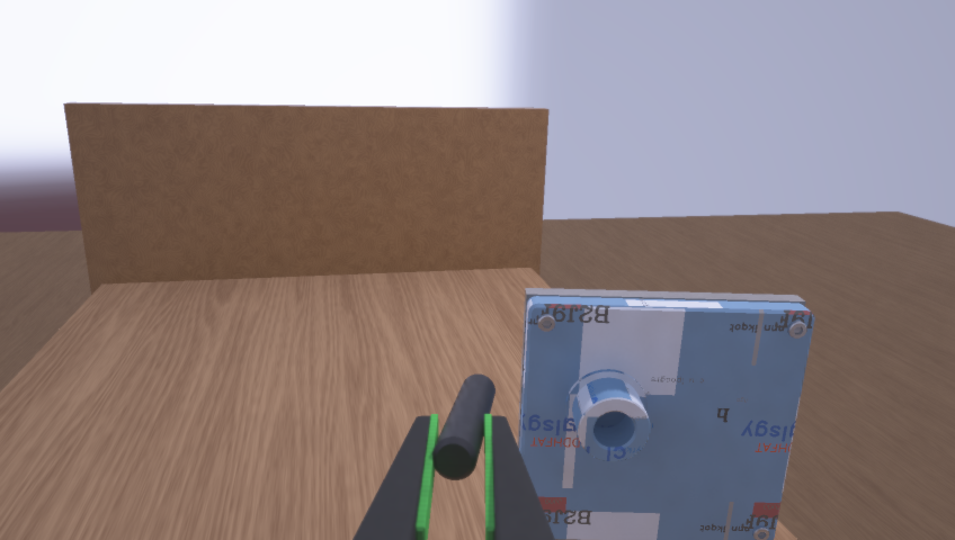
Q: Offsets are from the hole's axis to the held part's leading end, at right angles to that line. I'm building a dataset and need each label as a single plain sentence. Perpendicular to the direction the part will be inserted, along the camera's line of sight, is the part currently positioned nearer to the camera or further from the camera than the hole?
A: It is positioned nearer to the camera.

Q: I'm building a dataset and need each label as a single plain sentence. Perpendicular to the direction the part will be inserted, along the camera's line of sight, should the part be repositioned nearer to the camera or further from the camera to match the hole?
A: It should be repositioned further from the camera.

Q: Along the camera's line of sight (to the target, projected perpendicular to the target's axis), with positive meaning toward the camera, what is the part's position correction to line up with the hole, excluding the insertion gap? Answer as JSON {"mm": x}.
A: {"mm": -27.1}

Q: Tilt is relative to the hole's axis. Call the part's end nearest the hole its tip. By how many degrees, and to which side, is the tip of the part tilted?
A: 4° to the right

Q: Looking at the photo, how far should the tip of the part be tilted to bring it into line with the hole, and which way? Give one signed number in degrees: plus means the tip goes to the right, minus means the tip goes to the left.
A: -4°

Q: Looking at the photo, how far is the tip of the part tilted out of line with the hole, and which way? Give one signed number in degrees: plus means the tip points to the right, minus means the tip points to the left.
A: 4°

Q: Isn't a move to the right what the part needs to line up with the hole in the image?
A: Yes

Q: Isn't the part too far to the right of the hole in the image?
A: No

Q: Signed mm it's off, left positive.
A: 34.2 mm

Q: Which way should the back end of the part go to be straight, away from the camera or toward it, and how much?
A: Away from the camera, 11 degrees.
